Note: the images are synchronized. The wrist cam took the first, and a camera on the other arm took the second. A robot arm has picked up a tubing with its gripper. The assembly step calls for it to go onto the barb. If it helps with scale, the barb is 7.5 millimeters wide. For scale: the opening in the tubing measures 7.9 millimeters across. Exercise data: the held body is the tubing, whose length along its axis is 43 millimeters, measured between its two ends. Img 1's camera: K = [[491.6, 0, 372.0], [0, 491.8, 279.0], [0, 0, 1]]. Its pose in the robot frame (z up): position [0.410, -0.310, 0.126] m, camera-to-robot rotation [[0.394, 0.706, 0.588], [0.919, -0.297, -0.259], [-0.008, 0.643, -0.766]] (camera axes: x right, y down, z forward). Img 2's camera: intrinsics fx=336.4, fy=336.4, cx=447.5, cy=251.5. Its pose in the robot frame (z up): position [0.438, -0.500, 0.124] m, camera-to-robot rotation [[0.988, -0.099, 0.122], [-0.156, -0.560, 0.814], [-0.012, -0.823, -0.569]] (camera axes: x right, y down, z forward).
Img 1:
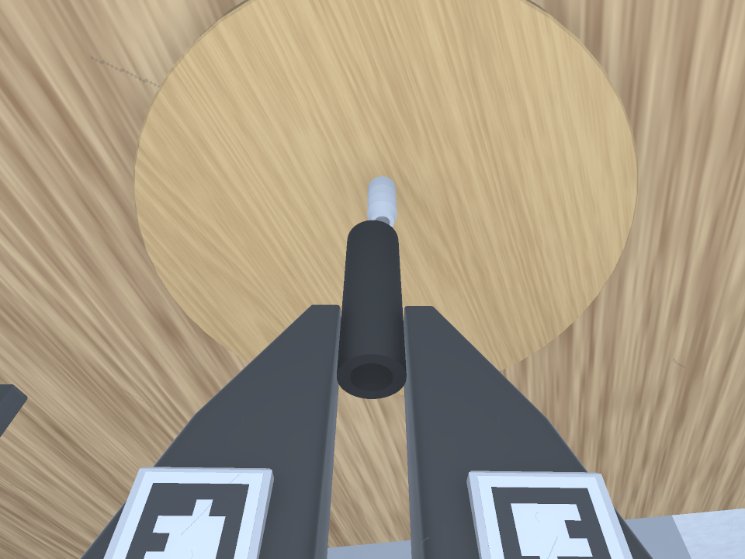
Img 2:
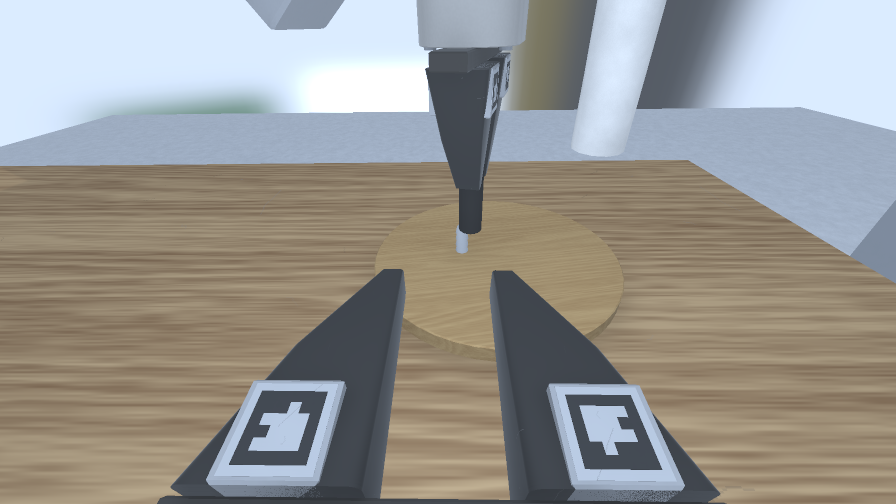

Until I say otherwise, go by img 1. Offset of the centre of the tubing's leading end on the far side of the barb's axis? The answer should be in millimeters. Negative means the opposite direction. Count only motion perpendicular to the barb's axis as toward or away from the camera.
5

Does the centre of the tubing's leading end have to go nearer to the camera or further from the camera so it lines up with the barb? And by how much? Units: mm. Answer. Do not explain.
nearer, 5 mm

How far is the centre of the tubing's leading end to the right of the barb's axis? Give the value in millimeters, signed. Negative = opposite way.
-2

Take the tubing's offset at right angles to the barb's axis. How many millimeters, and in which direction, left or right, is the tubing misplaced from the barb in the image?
2 mm, left

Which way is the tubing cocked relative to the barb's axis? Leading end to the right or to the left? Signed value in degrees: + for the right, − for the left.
0
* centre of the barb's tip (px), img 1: (382, 222)
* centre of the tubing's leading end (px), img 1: (372, 241)
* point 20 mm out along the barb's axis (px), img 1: (382, 274)
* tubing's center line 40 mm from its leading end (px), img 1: (371, 365)
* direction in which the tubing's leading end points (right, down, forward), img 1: [0.01, -0.64, 0.77]
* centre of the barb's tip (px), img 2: (462, 226)
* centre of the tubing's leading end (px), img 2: (470, 228)
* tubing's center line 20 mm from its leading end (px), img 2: (471, 196)
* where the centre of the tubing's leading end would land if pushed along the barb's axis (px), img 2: (470, 229)
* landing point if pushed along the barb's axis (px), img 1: (372, 239)
